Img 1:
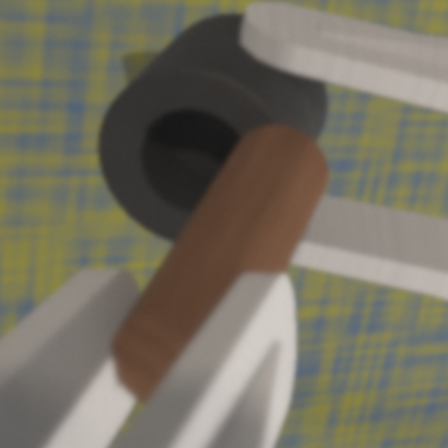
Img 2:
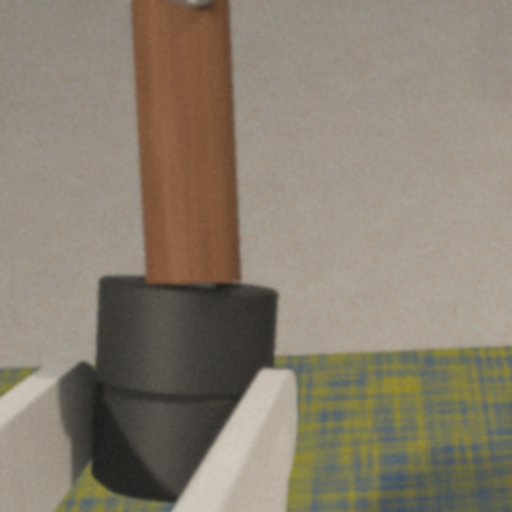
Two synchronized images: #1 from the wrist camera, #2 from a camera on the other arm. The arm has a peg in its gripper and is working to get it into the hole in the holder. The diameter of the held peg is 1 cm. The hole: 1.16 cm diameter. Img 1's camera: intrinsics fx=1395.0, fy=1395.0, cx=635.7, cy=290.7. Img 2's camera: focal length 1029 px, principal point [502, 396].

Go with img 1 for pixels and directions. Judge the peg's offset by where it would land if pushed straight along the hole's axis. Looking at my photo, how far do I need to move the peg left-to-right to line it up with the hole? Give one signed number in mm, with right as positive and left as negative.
-9.1 mm
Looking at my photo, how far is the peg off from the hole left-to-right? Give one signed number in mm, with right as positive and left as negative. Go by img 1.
+9.1 mm
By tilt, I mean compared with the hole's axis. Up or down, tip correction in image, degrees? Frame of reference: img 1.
Down 5°
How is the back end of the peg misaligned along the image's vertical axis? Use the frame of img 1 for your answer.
Tilted down
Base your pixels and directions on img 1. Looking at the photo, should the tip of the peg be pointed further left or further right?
It should be pointed further left.
